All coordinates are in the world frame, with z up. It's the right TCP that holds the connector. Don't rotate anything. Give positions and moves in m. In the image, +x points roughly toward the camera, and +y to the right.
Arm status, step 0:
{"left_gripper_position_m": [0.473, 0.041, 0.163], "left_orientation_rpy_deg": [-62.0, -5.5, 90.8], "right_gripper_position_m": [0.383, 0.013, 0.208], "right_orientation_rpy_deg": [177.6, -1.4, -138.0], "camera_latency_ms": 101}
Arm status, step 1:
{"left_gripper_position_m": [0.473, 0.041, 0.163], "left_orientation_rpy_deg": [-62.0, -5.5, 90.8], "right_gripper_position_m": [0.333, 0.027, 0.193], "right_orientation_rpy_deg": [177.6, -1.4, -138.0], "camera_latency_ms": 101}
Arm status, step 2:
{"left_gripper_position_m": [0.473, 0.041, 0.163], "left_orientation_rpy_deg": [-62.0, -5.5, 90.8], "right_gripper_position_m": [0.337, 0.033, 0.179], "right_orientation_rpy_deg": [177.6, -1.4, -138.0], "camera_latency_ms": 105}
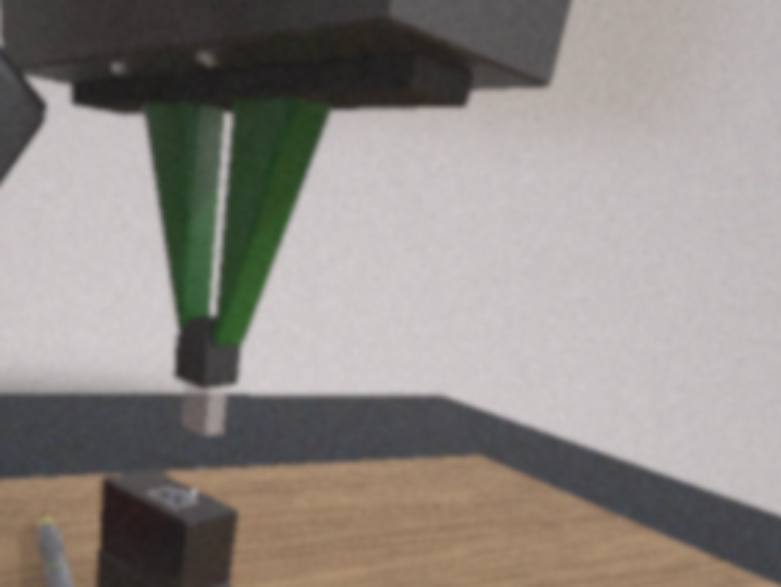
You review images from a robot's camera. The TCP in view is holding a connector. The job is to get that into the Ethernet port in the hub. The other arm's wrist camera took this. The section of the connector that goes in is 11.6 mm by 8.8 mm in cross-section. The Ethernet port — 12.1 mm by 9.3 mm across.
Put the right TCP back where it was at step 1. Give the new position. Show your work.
Now at [0.337, 0.033, 0.179]
Move by [-0.004, -0.006, 0.014]
x: 0.337 - 0.004 = 0.333
y: 0.033 - 0.006 = 0.027
z: 0.179 + 0.014 = 0.193
Final answer: [0.333, 0.027, 0.193]
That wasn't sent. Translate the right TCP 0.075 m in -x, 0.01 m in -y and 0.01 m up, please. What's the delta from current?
[-0.075, -0.010, 0.010]
